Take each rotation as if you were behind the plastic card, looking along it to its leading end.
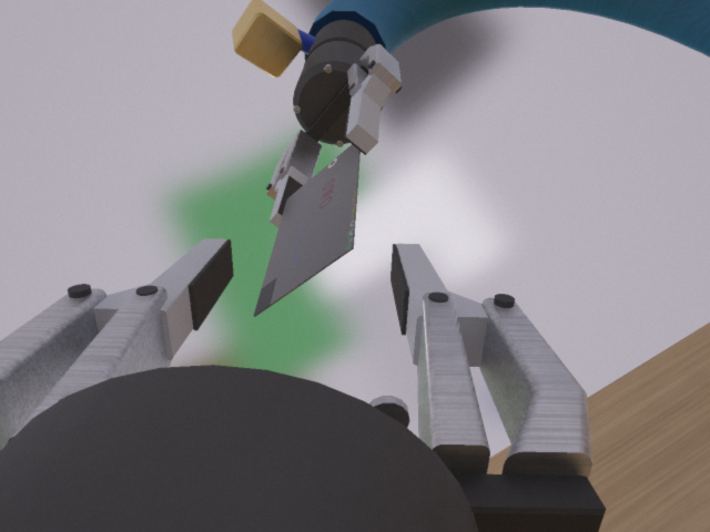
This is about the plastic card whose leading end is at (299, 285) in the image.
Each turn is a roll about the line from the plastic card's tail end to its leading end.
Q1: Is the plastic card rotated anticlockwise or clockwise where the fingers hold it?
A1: Anticlockwise
